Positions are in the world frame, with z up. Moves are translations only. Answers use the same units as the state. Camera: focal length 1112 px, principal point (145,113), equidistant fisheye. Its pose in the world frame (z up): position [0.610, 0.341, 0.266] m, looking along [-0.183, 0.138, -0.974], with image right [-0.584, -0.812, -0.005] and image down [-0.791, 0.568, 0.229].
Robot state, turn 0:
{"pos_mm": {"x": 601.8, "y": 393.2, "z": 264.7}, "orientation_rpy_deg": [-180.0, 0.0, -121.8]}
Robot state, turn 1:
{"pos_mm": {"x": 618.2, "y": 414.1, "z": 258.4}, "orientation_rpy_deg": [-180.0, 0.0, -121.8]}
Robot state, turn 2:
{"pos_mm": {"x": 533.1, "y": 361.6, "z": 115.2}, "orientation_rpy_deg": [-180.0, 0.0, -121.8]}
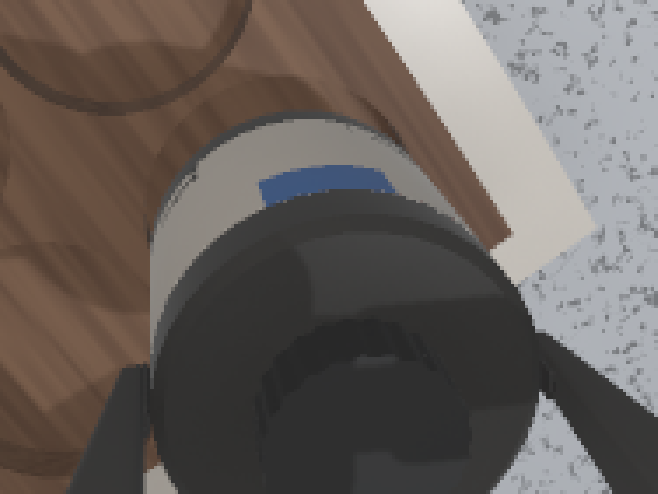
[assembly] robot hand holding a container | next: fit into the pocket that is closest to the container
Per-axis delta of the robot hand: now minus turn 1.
{"x": -85.1, "y": -52.5, "z": -143.2}
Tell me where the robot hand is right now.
{"x": 533.1, "y": 361.6, "z": 115.2}
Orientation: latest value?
[-180.0, 0.0, -121.8]
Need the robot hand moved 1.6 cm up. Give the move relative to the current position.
{"x": 0.0, "y": 0.0, "z": 16.0}
